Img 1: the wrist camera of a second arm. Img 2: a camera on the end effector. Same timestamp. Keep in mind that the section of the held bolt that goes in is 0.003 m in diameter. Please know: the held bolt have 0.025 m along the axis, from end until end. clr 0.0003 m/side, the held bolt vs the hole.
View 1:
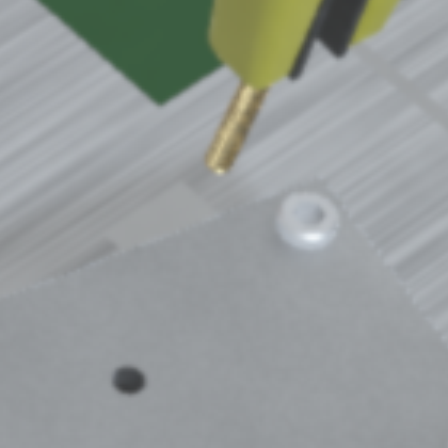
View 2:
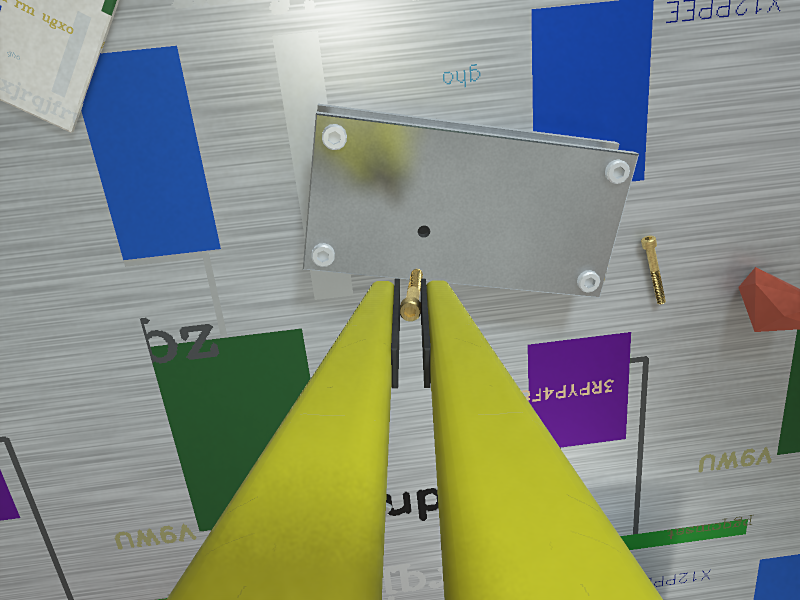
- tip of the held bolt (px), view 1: (217, 162)
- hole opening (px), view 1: (128, 380)
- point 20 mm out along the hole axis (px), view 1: (156, 265)
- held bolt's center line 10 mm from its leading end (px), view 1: (250, 93)
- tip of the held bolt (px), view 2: (416, 274)
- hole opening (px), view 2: (423, 231)
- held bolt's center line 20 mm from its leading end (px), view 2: (411, 304)
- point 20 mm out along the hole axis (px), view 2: (432, 255)
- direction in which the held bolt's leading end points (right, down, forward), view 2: [0.08, -0.35, 0.93]
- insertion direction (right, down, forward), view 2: [-0.09, -0.40, 0.91]
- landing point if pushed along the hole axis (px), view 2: (405, 232)
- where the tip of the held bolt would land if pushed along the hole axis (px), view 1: (168, 357)
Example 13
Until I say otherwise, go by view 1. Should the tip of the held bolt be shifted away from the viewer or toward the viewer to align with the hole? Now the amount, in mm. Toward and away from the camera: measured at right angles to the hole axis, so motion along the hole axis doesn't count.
toward, 4.1 mm
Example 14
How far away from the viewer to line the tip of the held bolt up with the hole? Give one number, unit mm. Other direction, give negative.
-4.1
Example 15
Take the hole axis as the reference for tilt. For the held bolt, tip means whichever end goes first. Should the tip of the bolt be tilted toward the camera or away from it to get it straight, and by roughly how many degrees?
Away from the camera, 5.2°
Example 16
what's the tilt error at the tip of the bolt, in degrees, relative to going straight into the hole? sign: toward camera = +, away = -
+5.2°
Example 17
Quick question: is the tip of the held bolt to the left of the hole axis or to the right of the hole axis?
right
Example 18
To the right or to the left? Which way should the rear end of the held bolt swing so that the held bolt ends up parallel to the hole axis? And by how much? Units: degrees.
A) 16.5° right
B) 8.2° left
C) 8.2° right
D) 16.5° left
B
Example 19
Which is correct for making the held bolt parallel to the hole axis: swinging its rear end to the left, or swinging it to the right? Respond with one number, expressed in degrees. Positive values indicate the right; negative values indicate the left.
-8.2
